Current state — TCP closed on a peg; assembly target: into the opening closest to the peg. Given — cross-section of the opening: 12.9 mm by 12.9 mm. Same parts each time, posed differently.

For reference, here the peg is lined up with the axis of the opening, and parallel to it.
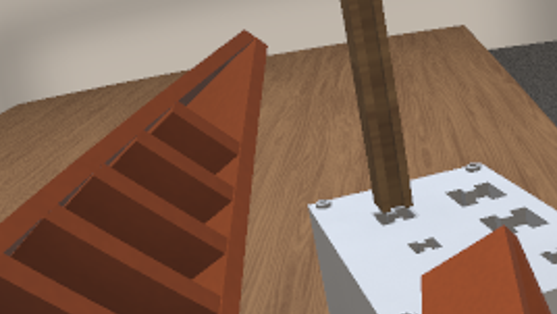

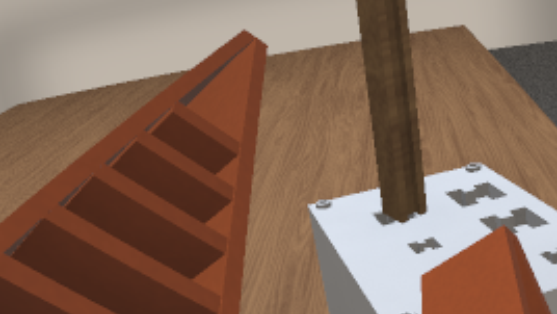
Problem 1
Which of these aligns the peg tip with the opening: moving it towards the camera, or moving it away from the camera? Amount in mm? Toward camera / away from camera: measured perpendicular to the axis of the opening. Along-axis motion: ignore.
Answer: Away, 2.9 mm
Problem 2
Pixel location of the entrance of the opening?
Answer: (395, 214)
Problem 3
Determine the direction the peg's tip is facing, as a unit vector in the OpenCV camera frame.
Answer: [0.12, 0.90, 0.43]

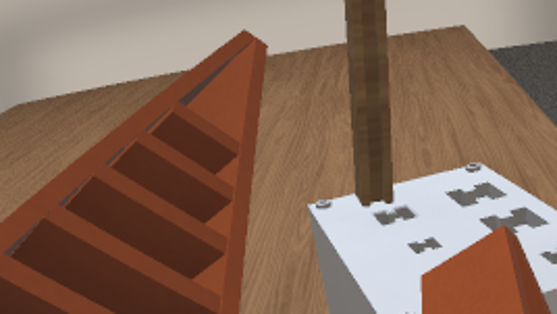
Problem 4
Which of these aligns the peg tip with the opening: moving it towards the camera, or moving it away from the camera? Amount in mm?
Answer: Towards, 2.1 mm
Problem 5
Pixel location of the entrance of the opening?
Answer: (395, 214)
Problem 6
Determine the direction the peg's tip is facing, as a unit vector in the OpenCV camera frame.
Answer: [0.05, 0.92, 0.38]

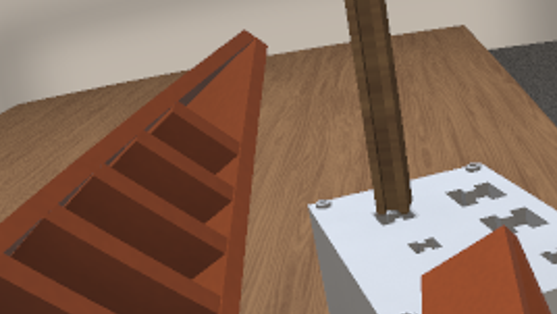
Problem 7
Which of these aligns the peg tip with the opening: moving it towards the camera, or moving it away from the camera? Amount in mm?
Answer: Towards, 0.2 mm
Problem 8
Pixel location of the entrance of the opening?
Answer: (395, 214)
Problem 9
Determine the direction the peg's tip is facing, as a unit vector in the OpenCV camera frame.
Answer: [0.15, 0.92, 0.38]

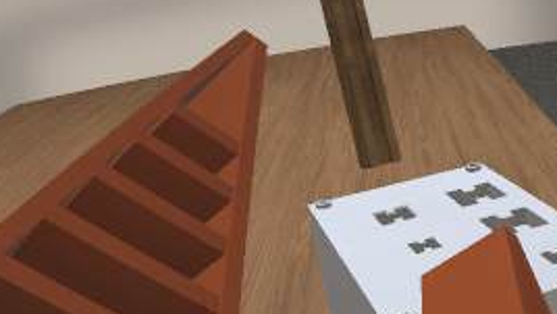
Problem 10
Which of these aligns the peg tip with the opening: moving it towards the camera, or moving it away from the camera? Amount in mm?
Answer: Away, 0.5 mm
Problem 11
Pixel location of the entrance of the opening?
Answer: (395, 214)
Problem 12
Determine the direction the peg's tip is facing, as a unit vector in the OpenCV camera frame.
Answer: [0.23, 0.97, 0.07]

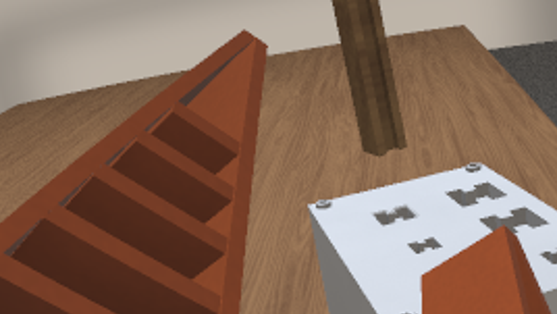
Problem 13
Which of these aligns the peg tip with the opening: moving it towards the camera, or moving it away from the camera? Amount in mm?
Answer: Away, 2.0 mm
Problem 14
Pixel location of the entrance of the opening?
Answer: (395, 214)
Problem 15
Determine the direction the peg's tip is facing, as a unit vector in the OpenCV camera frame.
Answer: [0.20, 0.93, 0.31]
